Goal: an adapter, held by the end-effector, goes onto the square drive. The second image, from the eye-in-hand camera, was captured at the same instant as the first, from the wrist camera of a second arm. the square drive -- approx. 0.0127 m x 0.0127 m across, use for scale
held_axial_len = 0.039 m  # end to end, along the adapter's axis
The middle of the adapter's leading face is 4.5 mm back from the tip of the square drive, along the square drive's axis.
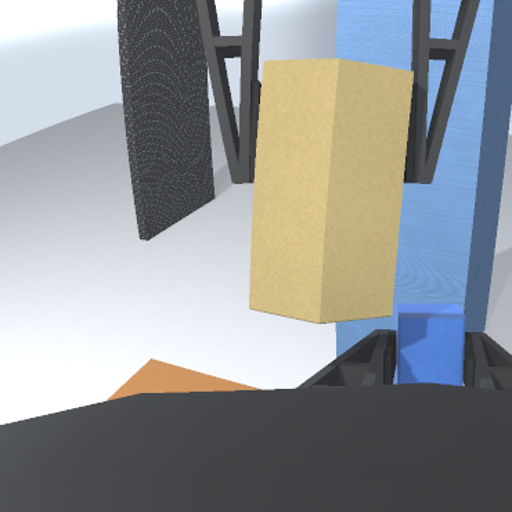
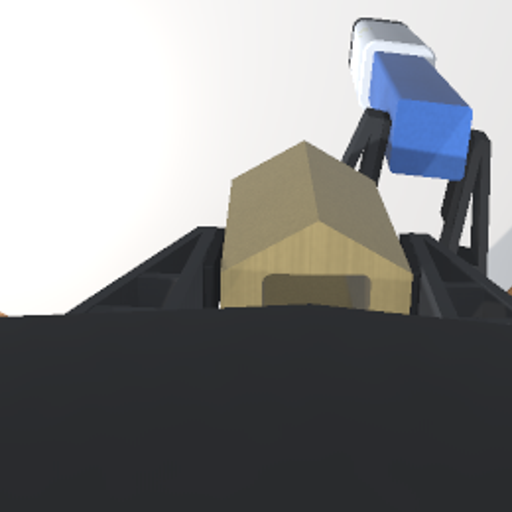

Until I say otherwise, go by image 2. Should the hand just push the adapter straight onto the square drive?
Not yet. Swing the adapter's tail end 4 degrees to the left, pivoting on its leading end. Roll it 4 degrees clockwise, as seen from its tail end. Move the adapter 21 mm to the right and 12 mm toward the top of the picture. Then slide it straight on.
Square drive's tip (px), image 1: (429, 310)
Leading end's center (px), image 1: (321, 303)
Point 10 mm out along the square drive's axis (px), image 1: (431, 260)
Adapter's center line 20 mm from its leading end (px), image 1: (328, 185)
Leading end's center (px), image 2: (302, 218)
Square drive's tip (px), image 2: (431, 140)
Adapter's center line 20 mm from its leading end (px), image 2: (308, 264)
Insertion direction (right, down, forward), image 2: [0.02, -0.32, 0.95]
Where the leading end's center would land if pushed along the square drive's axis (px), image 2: (302, 210)
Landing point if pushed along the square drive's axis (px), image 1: (321, 329)

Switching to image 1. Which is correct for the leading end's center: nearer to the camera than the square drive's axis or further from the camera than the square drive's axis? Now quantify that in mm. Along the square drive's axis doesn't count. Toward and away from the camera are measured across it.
14 mm nearer

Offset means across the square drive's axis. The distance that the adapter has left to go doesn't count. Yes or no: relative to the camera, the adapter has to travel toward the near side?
No
